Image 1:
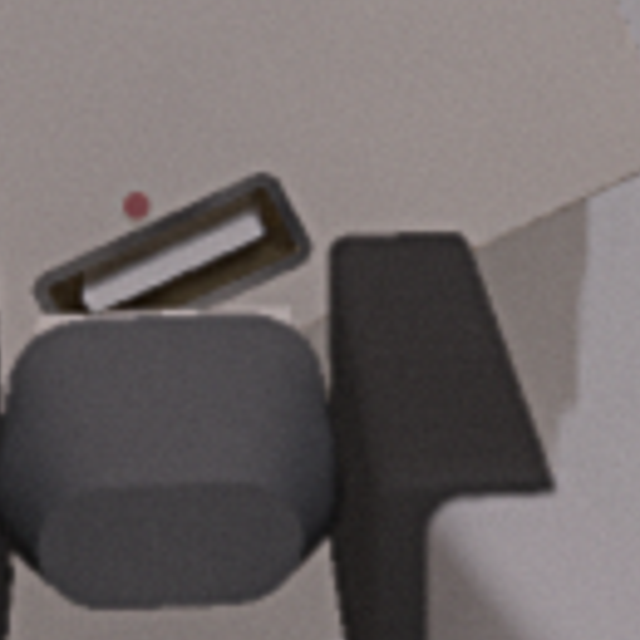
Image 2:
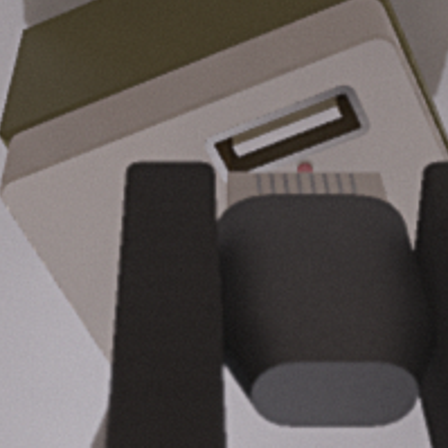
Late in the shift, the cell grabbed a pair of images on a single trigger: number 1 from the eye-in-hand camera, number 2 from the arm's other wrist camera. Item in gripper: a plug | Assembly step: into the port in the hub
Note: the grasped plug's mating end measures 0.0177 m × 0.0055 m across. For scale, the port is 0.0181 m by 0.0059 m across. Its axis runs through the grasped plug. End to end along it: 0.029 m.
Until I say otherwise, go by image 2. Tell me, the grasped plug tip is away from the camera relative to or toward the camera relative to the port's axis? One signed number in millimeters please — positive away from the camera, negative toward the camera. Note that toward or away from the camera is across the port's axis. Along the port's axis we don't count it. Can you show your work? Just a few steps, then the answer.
Image 2: tip at (302, 190), port at (287, 135)
Image 1: tip at (165, 346), port at (172, 269)
Let g be the gap along the axis, d the offset away from image 2's camera, and s the offset to the right in image 2
s ≈ 0.7 mm
In image 2 it looks 6.4 mm out along the axis: 0.59 g + 0.81 d = 6.4
In image 1 it looks 5.3 mm out along the axis: 0.39 g - 0.9 d + 0.2 s = 5.3
Solving: g = 11.7 mm, d = -0.6 mm
Answer: -0.6
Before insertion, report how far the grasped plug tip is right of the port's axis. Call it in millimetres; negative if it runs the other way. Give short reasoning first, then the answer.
Tip at (302, 190), port at (287, 135)
Gap along the axis ≈ 11.8 mm
Pushed straight in, it lands at (292, 130)
Its miss has a component of 5.5 px right
Scale that way ≈ 7.95 px/mm
Offset = 5.5 / 7.95 = 0.7 mm
Answer: 0.7
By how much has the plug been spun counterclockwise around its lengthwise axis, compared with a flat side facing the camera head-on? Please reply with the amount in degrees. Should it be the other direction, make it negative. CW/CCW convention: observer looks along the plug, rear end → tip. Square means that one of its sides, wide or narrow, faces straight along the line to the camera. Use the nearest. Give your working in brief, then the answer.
Across its tip, its midline runs from (226, 190) to (379, 190)
Square to the camera, that would run from (227, 200) to (378, 179)
So it's rolled about 10° clockwise
Answer: -10
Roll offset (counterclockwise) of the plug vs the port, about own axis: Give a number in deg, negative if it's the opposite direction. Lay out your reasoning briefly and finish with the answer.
Across its tip, its midline runs from (226, 190) to (379, 190)
Matched to the port, that would run from (232, 215) to (374, 164)
So it's rolled about 25° clockwise
Answer: -25
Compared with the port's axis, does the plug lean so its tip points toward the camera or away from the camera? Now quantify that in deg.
1° toward
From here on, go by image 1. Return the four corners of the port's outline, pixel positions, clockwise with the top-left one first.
(45, 287), (264, 184), (299, 251), (82, 352)
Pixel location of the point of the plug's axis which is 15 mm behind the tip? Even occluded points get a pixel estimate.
(167, 442)
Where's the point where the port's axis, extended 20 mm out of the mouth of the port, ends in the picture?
(173, 386)
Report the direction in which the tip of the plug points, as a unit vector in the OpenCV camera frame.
[-0.07, -0.36, 0.93]
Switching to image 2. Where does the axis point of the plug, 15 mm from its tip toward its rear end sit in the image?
(317, 285)
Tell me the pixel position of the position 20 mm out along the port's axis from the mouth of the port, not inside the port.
(306, 245)
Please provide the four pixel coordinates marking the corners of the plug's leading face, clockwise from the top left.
(226, 171), (380, 171), (377, 209), (226, 209)
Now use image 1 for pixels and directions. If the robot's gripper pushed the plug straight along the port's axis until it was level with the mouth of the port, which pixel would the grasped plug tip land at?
(165, 279)
